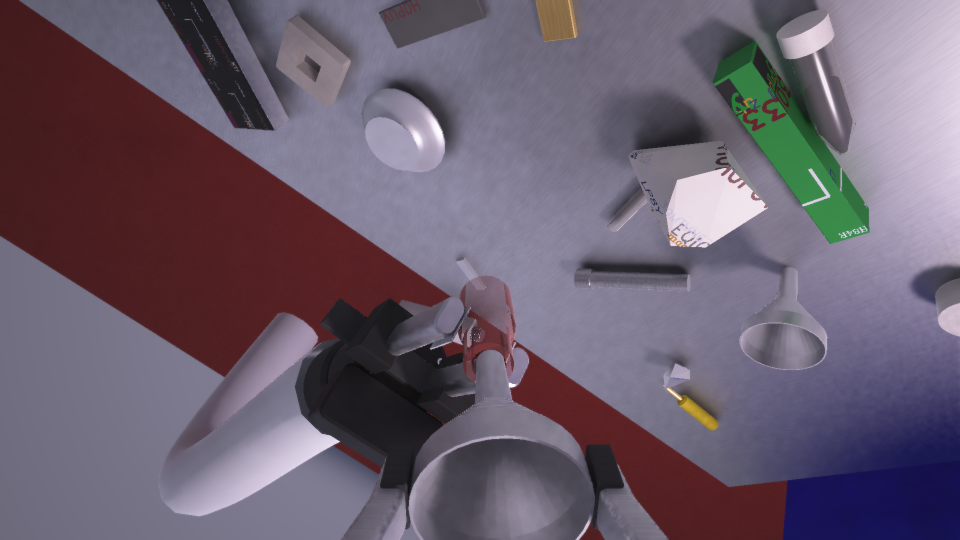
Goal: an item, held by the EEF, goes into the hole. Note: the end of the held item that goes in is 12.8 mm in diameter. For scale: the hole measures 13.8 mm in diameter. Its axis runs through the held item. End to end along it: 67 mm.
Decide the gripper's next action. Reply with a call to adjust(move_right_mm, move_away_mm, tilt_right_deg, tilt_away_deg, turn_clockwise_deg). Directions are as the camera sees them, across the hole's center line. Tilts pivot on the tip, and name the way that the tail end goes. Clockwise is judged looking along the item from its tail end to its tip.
adjust(-0.8, 8.0, -1, -2, 0)
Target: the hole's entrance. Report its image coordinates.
(488, 364)
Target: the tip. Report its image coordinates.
(490, 361)
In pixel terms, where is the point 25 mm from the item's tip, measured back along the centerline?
(493, 404)
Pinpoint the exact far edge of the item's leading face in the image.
(490, 372)
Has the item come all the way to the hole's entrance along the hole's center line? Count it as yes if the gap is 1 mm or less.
no
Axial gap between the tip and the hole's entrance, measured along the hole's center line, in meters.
0.0105 m
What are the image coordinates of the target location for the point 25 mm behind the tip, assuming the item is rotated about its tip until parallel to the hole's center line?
(492, 401)
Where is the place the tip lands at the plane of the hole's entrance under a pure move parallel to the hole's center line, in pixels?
(489, 347)
